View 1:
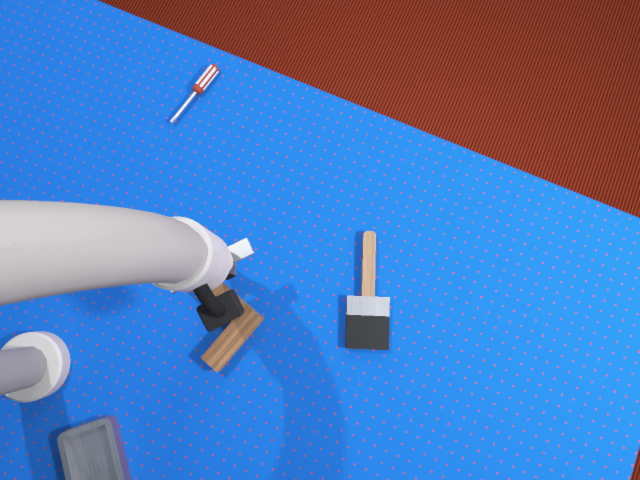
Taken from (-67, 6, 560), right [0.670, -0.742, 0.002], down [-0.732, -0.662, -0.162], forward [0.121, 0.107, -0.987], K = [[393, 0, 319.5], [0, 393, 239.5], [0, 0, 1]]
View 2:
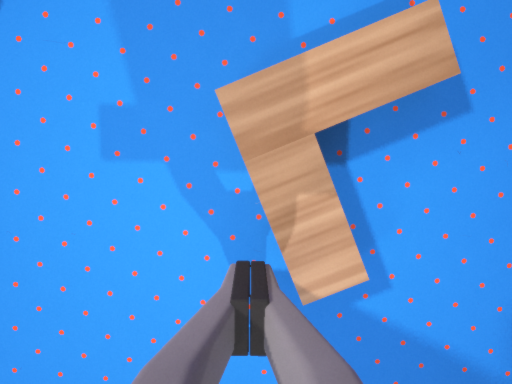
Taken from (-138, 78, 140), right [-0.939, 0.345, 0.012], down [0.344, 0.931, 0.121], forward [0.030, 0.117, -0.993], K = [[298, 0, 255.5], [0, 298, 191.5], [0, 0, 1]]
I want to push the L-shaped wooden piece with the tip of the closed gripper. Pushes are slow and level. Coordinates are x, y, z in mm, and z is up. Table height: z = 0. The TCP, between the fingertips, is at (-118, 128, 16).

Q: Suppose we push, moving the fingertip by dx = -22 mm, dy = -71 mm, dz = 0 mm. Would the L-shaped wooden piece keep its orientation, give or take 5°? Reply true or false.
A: false

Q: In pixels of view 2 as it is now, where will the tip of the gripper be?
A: (239, 104)

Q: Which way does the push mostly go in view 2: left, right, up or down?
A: up

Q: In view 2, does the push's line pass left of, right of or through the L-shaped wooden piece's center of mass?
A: Left of it

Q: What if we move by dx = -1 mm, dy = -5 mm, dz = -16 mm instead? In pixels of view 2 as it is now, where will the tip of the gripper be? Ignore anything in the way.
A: (248, 256)
